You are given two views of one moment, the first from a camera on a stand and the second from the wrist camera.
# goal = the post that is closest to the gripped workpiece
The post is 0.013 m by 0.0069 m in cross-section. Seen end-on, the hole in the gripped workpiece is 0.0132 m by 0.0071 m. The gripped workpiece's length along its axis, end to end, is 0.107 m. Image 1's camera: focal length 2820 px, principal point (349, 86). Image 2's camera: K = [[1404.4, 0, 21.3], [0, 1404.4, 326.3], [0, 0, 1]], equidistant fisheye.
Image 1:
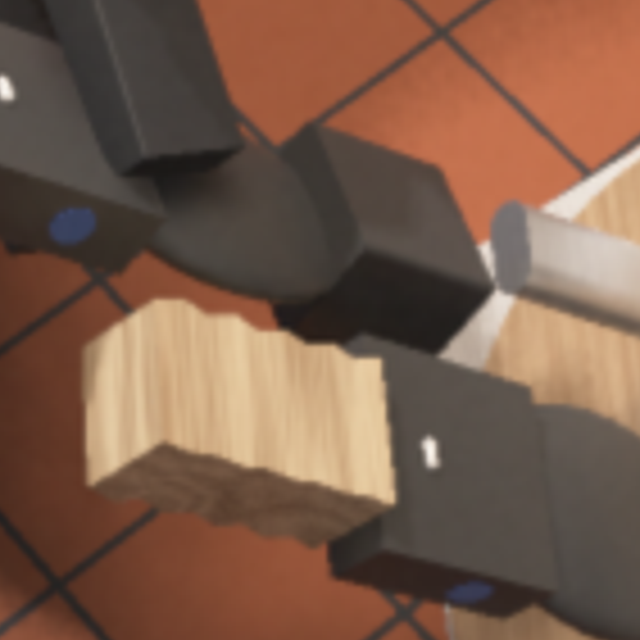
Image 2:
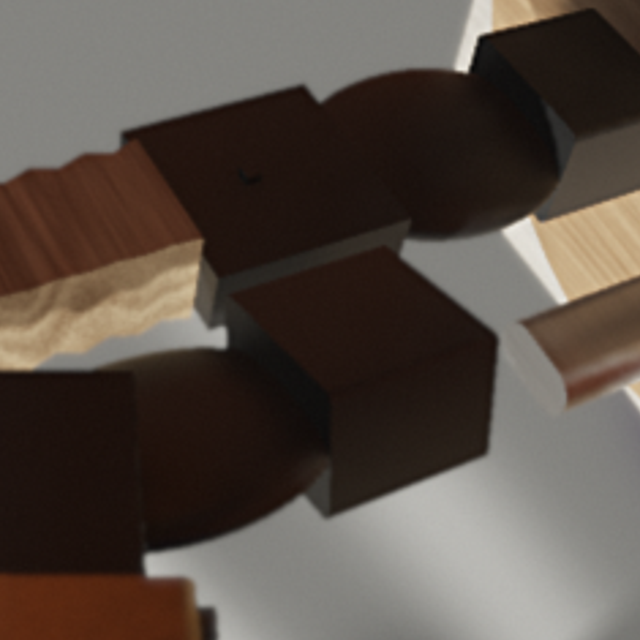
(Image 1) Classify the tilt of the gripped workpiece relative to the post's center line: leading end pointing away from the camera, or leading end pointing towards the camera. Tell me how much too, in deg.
0 degrees
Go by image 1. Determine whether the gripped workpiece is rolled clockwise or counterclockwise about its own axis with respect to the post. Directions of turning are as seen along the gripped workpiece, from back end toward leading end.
counterclockwise
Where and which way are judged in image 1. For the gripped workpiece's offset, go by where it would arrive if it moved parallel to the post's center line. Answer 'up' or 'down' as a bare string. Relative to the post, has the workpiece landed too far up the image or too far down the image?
down
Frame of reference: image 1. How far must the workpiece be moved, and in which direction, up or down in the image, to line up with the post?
6.1 mm up
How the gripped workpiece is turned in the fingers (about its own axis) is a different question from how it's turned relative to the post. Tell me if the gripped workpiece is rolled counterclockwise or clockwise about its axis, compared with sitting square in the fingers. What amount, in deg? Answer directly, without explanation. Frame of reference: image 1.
counterclockwise, 19 degrees
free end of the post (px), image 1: (510, 247)
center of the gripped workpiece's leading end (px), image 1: (428, 271)
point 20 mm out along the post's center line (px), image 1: (392, 206)
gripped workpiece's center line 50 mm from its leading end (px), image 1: (103, 163)
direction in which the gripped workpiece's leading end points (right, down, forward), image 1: [0.76, 0.29, 0.59]
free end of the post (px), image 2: (533, 368)
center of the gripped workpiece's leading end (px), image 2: (436, 348)
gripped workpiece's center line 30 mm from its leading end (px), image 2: (204, 430)
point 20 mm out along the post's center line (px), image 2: (394, 421)
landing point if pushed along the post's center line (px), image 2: (517, 318)
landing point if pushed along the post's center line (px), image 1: (497, 294)
